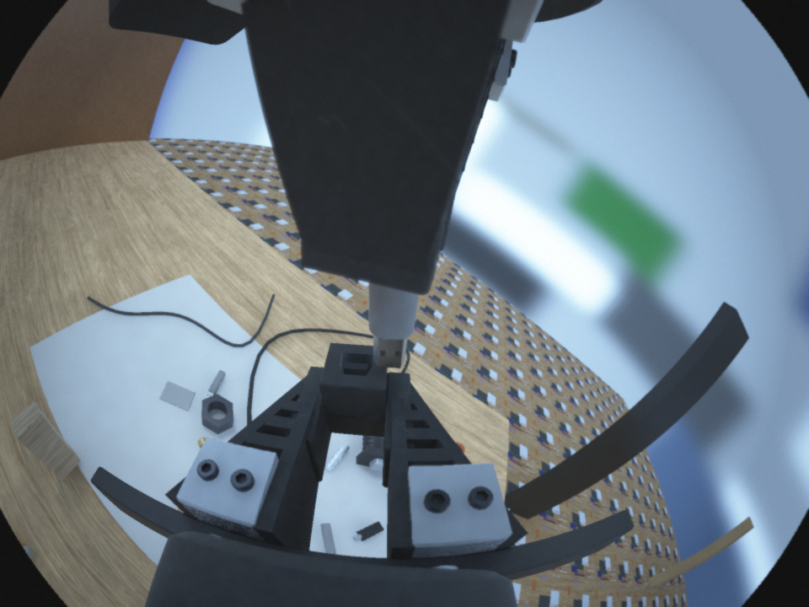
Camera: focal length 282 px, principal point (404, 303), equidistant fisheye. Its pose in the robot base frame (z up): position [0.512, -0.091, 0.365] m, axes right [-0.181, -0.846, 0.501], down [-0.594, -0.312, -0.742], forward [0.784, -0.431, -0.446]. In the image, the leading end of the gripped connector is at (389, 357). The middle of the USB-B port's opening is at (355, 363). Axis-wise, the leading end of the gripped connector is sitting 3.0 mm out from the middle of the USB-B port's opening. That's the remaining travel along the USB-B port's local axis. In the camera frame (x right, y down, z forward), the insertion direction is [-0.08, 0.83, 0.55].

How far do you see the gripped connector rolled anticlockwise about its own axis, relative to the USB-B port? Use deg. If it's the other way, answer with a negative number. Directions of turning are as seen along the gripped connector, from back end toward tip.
2

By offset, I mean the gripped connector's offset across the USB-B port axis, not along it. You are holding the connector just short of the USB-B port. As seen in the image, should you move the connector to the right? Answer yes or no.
No

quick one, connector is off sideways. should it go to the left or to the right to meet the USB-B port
to the left

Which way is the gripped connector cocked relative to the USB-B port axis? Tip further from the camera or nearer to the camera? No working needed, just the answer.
further

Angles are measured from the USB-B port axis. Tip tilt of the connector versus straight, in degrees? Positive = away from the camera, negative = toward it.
+5°

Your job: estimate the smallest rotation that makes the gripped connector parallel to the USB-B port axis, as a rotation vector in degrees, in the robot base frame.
[1, 4, -2]

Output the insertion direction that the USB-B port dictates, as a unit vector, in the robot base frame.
[-0.05, -0.43, -0.90]

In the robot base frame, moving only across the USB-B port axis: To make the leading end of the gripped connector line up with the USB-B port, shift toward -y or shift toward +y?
+y

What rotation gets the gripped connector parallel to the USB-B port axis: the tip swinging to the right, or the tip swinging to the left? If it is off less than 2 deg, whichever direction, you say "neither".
neither
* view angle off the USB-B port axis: 44 deg
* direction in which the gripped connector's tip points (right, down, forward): [-0.08, 0.78, 0.62]
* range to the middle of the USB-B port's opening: 7.5 cm
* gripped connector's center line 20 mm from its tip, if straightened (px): (393, 290)
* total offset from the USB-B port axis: 8.7 mm
